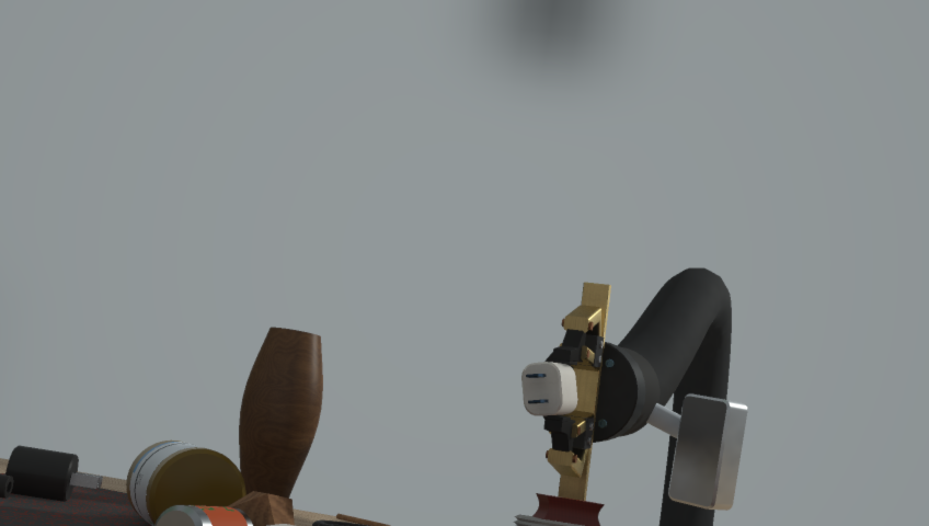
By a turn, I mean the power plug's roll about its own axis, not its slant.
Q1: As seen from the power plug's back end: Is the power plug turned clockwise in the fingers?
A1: yes

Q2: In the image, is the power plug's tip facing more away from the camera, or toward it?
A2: toward

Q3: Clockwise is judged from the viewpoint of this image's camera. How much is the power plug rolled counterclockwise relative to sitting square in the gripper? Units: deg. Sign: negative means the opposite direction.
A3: +12

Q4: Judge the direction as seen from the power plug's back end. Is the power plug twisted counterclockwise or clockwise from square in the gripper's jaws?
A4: clockwise
